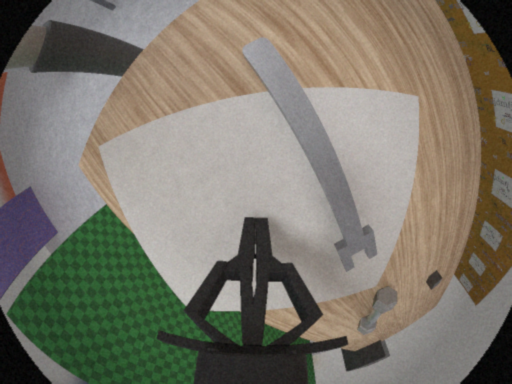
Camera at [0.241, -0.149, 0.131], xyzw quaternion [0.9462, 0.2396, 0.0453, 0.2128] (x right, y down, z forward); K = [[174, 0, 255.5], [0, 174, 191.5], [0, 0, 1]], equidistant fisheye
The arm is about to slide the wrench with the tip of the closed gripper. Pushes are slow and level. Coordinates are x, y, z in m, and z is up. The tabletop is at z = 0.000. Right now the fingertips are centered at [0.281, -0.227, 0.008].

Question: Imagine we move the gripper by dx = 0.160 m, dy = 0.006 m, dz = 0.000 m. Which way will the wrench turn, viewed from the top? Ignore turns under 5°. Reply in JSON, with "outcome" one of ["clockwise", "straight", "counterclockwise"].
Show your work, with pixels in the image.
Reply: The push goes from [255, 223] to [368, 264].
In the image, it goes mostly right.
The center of mass is at [336, 191].
The push's line passes below the center of mass.
Pushing right, below the center of mass, turns it counterclockwise.
Answer: {"outcome": "counterclockwise"}
